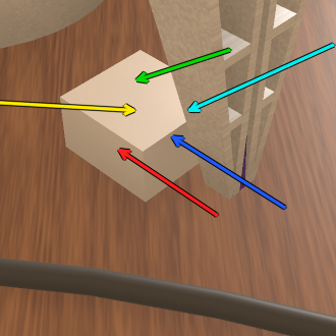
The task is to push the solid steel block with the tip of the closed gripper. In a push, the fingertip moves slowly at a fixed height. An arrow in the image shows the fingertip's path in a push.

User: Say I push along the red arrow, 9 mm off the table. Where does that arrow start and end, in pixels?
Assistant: From (216, 214) to (120, 150)

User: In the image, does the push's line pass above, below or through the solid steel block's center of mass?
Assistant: Below it

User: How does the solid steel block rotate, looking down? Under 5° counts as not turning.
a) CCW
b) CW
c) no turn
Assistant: b
